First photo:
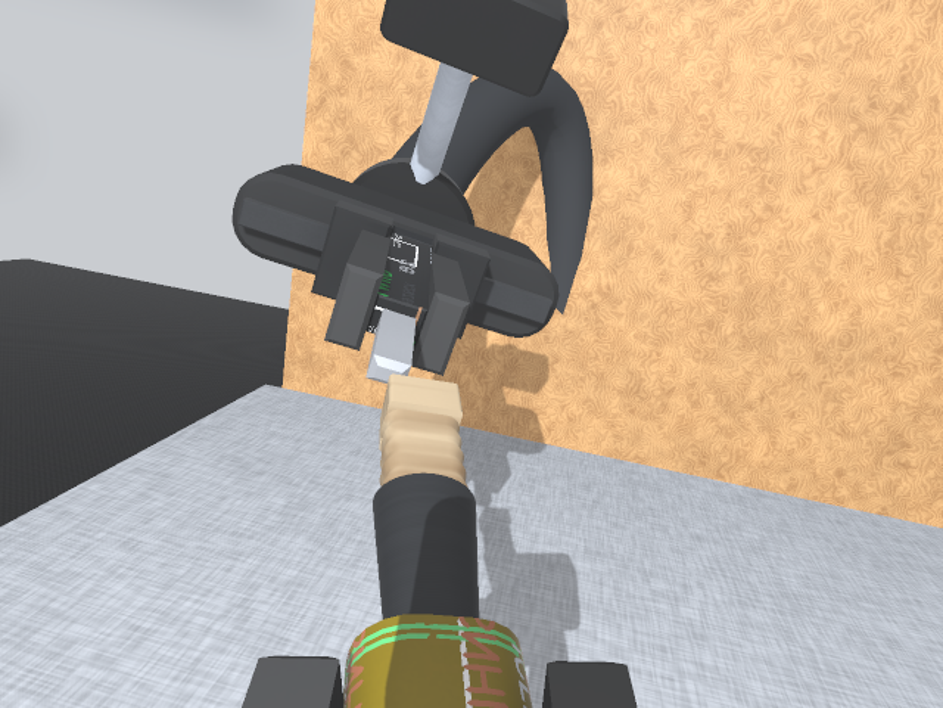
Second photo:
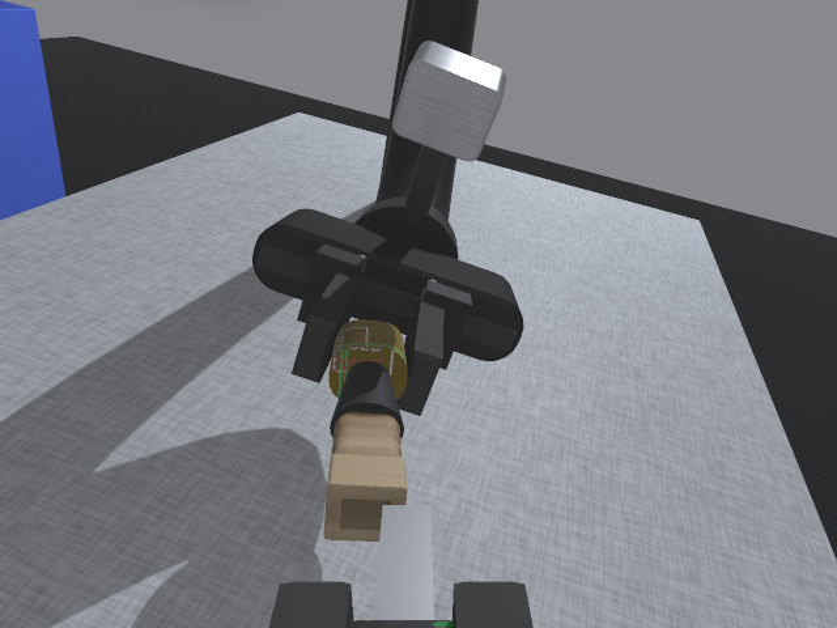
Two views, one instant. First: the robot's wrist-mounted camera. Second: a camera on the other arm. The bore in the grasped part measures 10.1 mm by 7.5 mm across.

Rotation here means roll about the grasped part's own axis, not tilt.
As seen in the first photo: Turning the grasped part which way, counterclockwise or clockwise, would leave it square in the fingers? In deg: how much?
13° counterclockwise
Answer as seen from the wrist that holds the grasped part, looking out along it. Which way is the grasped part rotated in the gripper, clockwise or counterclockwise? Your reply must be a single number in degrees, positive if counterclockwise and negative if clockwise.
-13
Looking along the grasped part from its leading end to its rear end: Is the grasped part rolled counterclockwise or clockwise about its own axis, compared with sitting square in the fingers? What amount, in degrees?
13° counterclockwise
